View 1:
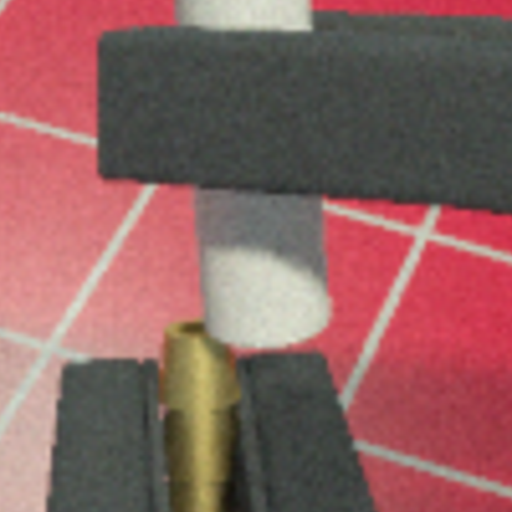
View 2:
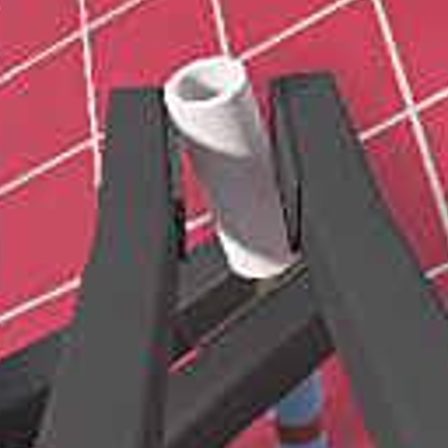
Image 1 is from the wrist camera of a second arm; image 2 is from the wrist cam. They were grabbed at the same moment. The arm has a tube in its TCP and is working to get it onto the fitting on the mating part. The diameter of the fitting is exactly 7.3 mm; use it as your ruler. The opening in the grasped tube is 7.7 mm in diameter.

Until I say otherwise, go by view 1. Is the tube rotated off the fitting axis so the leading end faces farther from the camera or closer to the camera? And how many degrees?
Farther, 8°
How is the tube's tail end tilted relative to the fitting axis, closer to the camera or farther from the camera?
Closer
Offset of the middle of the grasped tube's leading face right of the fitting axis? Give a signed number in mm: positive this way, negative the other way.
6
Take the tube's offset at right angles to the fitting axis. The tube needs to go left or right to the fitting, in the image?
Left
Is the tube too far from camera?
No
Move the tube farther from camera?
Yes
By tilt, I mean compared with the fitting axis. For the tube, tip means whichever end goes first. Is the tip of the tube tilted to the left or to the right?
The tip is tilted to the right.
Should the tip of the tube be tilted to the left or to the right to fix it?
The tip should be tilted to the left.
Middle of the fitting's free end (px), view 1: [196, 328]
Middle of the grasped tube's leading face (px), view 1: [267, 320]
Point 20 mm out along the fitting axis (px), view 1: [190, 101]
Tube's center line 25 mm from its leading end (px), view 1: [244, 38]
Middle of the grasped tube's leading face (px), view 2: [267, 251]
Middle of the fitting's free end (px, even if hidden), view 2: [270, 227]
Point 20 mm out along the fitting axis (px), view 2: [255, 118]
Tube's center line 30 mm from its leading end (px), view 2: [205, 86]
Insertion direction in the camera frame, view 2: [0.17, 0.85, 0.50]
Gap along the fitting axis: 2 mm
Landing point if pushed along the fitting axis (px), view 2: [268, 260]
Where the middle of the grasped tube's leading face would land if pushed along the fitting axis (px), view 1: [267, 340]
